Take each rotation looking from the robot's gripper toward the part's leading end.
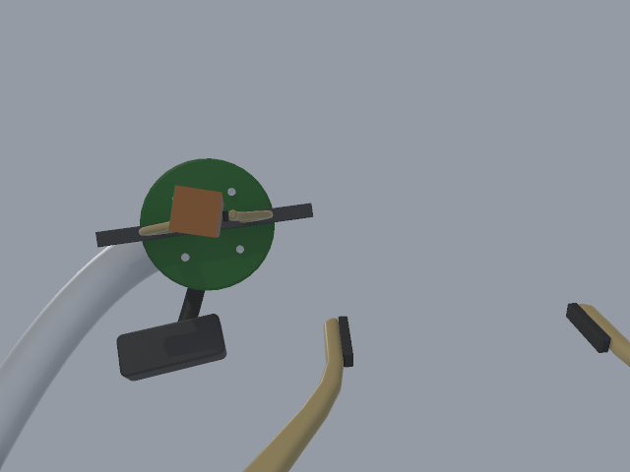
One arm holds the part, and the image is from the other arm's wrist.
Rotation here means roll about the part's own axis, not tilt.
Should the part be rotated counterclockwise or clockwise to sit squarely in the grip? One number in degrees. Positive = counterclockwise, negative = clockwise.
-16
